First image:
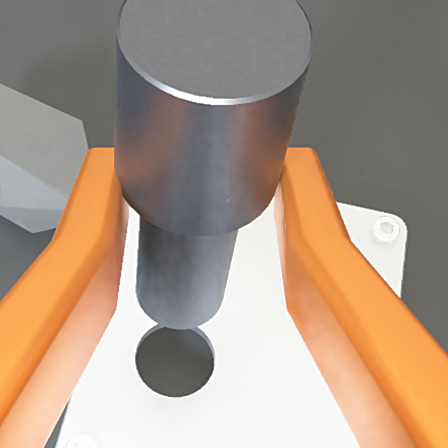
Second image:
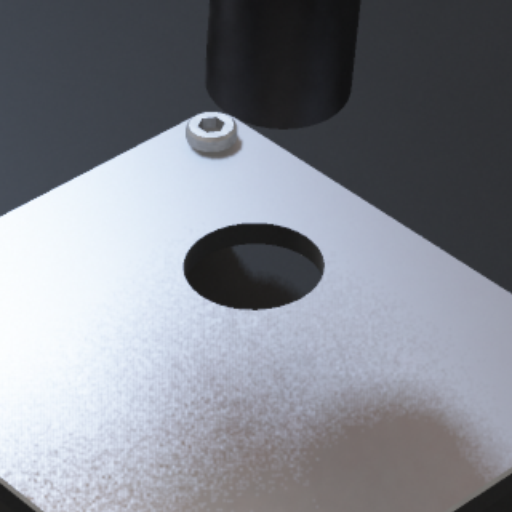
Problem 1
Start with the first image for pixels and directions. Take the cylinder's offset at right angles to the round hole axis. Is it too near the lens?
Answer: No

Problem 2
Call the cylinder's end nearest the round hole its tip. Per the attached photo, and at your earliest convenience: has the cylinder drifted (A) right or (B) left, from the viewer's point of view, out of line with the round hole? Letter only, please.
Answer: B

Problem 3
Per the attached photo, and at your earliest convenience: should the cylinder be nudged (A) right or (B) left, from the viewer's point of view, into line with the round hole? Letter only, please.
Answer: A

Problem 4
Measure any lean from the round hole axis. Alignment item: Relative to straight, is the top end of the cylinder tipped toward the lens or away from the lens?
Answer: The top end is tipped 6° away from the lens.

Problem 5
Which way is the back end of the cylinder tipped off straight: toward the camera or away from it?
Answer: The back end is tipped away from the camera.

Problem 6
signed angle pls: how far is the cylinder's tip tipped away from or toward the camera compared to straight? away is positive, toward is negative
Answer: -6°
